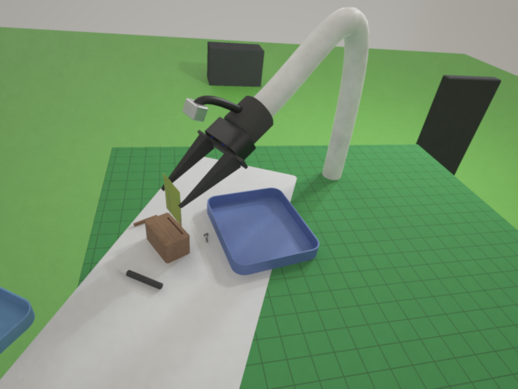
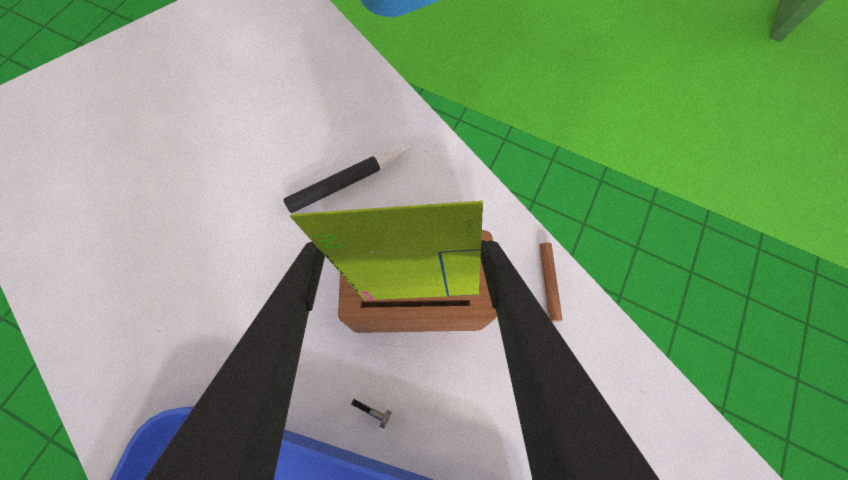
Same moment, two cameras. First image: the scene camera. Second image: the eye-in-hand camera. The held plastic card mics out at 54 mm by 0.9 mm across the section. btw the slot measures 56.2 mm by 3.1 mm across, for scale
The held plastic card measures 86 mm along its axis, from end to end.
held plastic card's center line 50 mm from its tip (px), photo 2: (404, 257)
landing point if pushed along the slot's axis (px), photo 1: (174, 224)
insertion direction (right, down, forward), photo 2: [-0.02, 0.34, 0.94]

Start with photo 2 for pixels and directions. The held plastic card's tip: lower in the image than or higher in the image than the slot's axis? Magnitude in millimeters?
lower, 0.1 mm
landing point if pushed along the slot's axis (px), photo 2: (420, 303)
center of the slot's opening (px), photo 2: (415, 303)
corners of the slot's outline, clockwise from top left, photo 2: (360, 301), (470, 299), (470, 305), (360, 307)
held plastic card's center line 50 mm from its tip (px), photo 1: (172, 197)
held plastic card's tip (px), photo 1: (174, 217)
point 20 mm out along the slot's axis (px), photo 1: (174, 217)

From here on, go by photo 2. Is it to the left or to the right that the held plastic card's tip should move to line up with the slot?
left

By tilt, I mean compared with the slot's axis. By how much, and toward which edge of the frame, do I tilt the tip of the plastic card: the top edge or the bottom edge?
5° toward the top edge

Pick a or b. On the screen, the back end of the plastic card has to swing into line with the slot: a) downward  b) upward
a
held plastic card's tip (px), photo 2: (420, 296)
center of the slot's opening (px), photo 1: (175, 225)
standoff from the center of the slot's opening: 18.1 mm

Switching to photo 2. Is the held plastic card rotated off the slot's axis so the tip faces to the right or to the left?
right

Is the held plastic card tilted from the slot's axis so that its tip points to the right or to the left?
right

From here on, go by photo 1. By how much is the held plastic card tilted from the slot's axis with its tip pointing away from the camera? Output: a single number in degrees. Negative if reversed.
9

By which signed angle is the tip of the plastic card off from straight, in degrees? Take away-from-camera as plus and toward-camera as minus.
+9°
